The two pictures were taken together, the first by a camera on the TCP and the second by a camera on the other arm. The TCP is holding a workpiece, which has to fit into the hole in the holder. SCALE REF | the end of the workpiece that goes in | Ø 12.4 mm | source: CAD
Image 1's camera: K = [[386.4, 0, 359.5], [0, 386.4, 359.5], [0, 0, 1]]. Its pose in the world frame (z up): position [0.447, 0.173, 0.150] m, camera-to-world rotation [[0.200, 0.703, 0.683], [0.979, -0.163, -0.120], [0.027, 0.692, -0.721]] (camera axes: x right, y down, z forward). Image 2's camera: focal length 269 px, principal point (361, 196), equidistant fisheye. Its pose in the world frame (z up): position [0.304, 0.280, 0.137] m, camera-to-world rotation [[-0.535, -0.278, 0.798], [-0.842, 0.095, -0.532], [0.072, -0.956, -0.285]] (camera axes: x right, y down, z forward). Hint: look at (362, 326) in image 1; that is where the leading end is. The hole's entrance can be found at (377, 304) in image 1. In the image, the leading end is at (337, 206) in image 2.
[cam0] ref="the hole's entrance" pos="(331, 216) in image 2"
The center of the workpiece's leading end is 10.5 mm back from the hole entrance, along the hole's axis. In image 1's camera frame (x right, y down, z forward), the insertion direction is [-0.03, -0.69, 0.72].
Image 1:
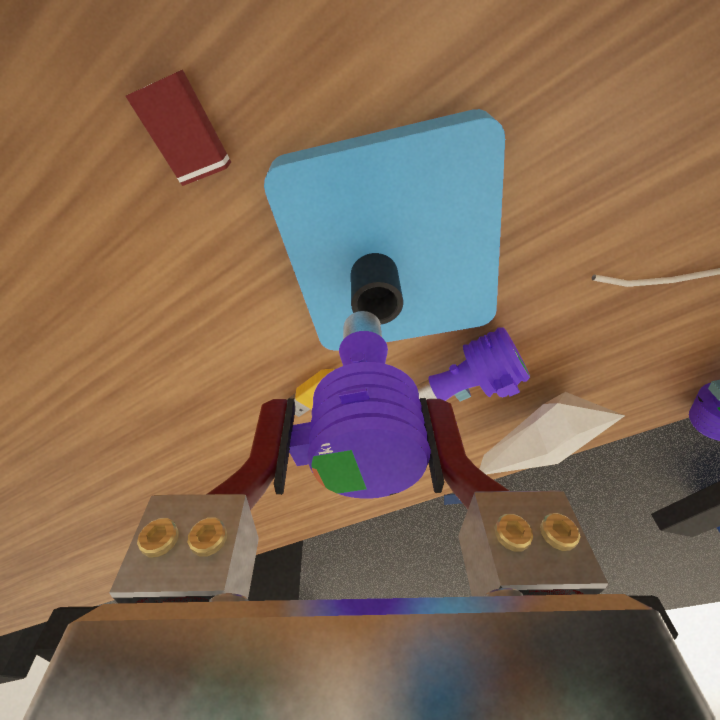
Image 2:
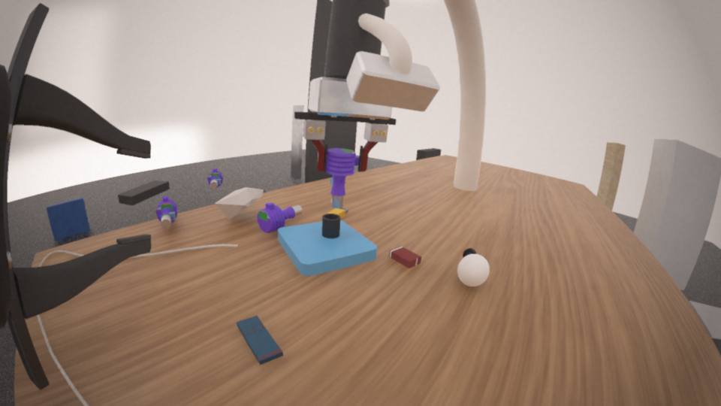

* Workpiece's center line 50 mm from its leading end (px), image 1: (368, 446)
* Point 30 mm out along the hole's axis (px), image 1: (383, 364)
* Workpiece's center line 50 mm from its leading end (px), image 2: (340, 156)
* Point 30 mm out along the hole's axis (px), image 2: (332, 187)
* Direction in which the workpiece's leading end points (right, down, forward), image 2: [-0.10, 0.93, 0.35]
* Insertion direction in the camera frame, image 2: [-0.07, 0.96, 0.29]
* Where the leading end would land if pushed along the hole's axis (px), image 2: (336, 216)
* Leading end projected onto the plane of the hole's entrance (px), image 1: (361, 307)

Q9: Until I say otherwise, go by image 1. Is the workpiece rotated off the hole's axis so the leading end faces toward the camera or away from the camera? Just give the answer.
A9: Away

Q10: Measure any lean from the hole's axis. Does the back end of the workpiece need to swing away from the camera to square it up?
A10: Yes

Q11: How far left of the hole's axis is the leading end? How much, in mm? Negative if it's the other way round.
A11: 5.8

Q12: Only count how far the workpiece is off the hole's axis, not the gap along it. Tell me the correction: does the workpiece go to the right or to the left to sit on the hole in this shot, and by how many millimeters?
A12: To the right, 5.8 millimeters

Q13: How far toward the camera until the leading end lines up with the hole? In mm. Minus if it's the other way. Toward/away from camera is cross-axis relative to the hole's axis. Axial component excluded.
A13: 0.6

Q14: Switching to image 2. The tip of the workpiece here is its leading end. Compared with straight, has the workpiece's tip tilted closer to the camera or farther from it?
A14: Farther from the camera.

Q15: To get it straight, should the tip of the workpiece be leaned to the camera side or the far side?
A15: Lean it 4° to the camera side.
